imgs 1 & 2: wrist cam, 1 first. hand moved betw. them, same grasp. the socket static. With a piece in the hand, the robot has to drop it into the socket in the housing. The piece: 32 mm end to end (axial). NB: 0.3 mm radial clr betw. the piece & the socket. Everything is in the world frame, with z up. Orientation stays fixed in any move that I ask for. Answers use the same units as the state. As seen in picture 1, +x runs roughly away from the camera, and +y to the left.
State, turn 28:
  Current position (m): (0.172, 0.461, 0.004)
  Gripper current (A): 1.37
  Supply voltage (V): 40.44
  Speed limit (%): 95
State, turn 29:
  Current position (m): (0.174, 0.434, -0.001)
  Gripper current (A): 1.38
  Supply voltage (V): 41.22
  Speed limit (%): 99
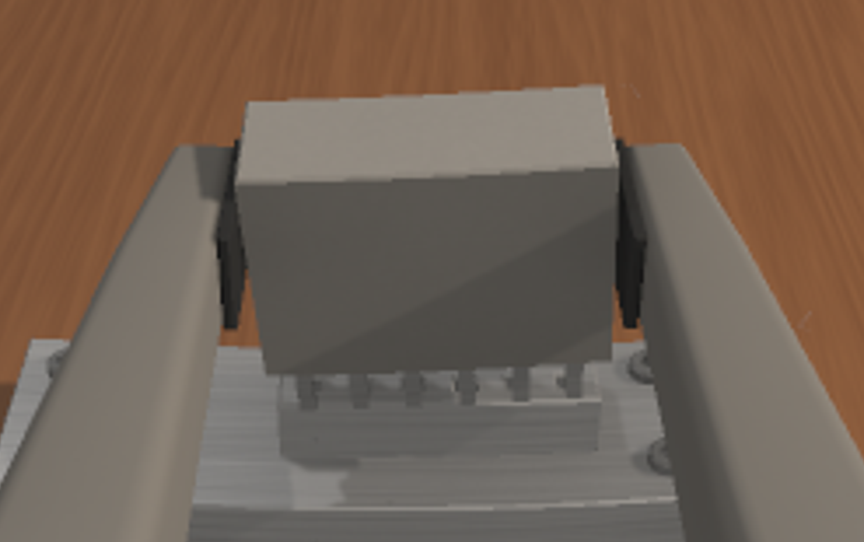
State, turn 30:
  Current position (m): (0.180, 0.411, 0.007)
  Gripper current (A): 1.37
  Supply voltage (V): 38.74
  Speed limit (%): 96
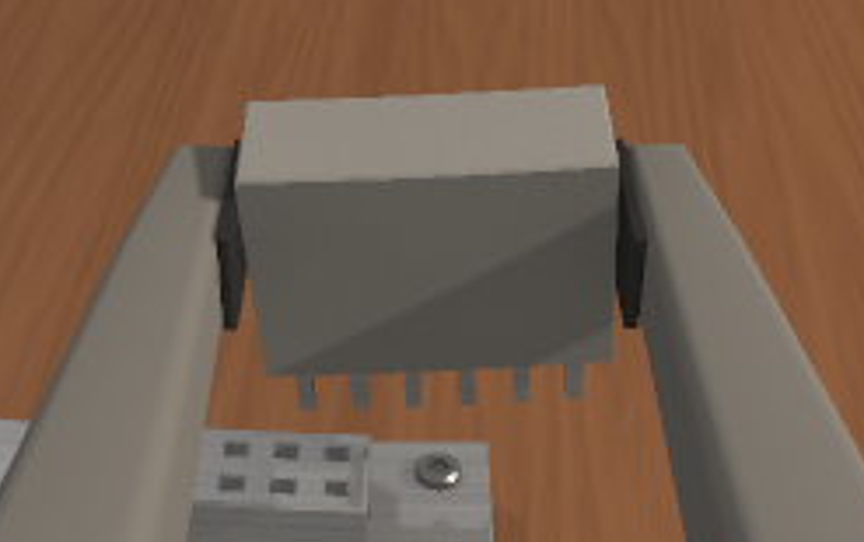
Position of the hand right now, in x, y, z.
(0.180, 0.411, 0.007)
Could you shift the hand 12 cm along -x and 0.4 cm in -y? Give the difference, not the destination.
(-0.120, -0.004, 0.000)
